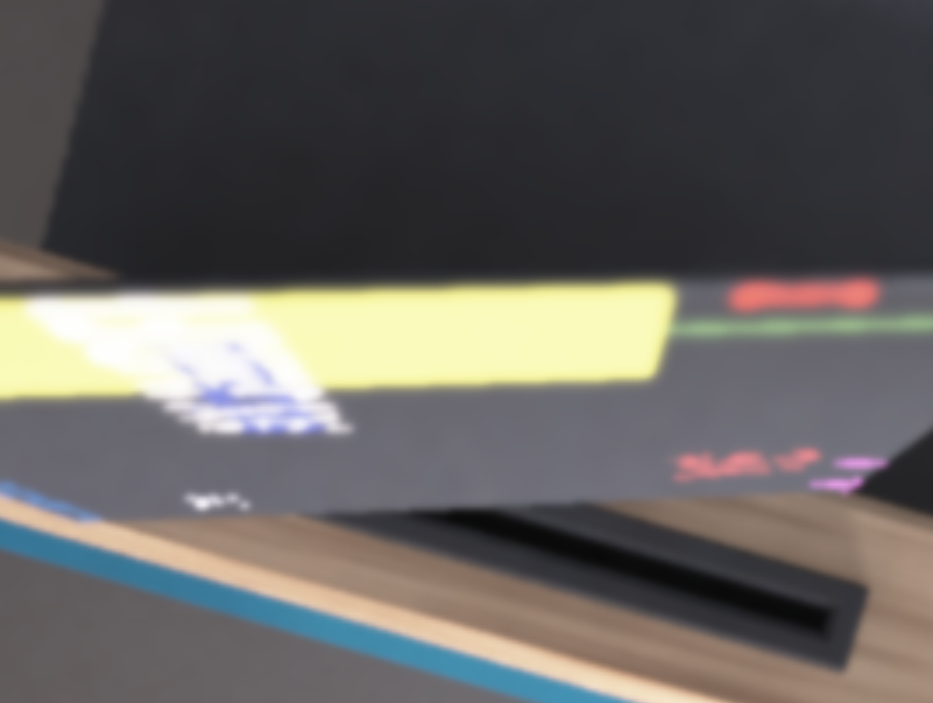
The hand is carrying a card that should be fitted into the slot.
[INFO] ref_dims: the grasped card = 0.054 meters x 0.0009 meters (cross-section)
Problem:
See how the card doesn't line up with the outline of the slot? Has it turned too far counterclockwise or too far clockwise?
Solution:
counterclockwise
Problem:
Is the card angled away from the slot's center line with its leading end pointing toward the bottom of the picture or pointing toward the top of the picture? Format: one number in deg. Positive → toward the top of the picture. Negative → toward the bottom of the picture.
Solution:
1
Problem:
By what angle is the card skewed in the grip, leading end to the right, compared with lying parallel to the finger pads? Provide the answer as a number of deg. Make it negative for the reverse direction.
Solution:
-5
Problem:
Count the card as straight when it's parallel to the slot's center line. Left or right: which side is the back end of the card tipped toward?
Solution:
Right
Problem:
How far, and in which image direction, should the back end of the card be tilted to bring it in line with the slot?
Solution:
4° to the left
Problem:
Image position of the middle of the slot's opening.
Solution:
[493, 522]
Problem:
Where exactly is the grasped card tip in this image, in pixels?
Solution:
[478, 500]
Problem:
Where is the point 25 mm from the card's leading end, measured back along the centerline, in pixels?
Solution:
[461, 465]
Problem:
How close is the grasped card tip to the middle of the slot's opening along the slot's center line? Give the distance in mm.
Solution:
Can't tell exactly when looking along the axis: probably 0 to 17 mm. A look from the side would help.
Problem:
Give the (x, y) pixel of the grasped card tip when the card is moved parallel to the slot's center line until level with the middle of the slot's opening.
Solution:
[496, 519]
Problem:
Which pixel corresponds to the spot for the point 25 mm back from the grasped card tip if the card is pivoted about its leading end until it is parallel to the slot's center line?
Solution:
[435, 455]
